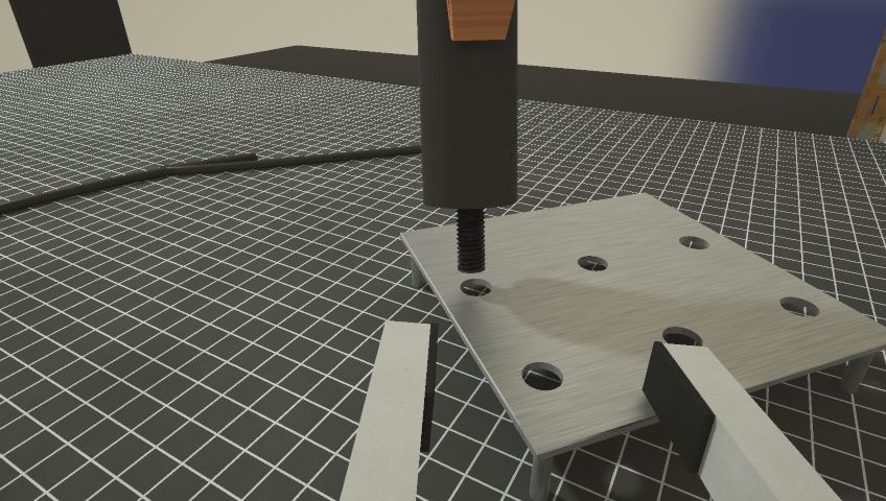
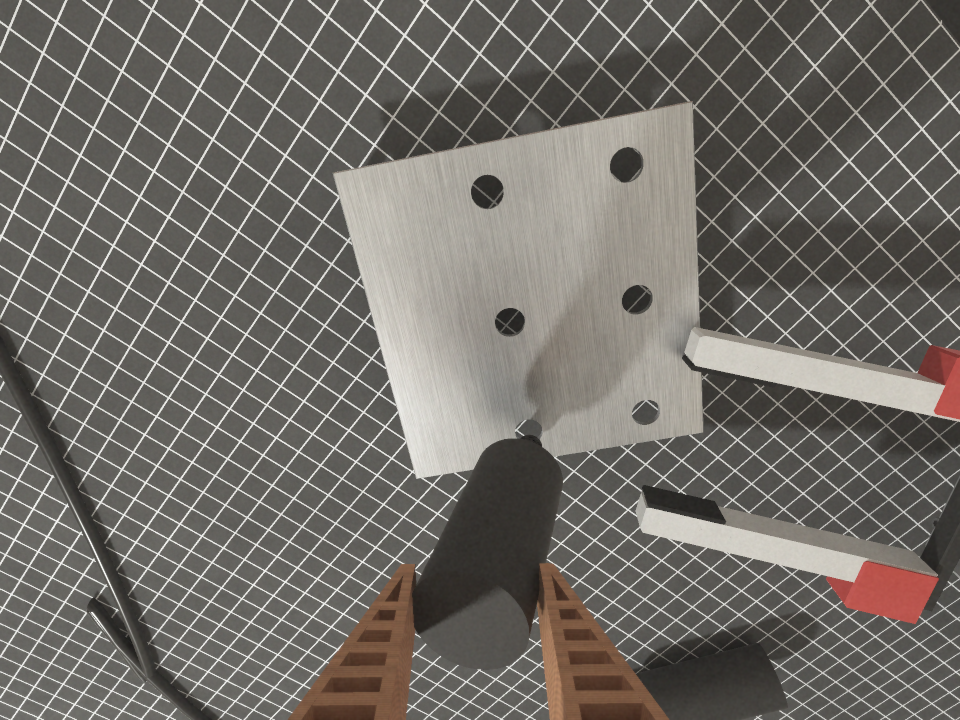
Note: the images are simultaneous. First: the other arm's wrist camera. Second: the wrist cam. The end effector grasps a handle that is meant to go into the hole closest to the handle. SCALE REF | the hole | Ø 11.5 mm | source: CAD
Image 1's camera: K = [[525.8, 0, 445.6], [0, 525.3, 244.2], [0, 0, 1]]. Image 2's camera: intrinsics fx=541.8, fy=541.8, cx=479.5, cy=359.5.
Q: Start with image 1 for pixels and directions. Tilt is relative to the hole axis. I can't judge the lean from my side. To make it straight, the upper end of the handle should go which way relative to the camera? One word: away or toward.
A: toward

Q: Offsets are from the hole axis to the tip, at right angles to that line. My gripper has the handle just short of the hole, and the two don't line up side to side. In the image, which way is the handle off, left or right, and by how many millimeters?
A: Left, 2 mm

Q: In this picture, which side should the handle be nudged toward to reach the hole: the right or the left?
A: It should be nudged toward the right.

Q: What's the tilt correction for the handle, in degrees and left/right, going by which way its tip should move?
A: 2° left

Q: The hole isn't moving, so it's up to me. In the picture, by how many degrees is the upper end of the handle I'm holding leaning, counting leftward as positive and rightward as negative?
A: 2°
